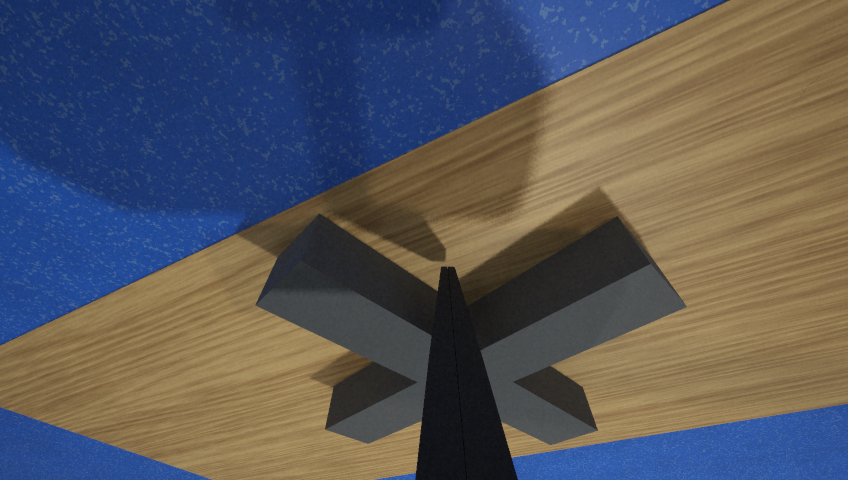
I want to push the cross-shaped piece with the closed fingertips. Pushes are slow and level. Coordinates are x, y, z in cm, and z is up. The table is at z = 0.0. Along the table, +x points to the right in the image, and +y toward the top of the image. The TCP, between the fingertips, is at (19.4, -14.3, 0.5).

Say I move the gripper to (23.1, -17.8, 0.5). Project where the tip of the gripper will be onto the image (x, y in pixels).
(528, 326)

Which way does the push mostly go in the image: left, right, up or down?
right

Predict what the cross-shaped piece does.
It slides, and turns clockwise by about 20° (seen from above).
